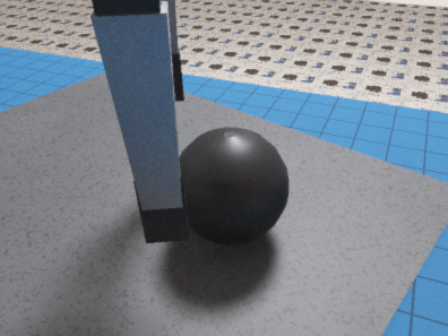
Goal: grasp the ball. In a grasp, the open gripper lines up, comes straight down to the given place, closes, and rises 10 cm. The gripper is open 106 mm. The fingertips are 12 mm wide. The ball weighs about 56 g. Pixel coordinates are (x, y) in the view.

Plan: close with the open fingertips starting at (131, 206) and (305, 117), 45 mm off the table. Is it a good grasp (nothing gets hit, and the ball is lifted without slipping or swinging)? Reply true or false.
false
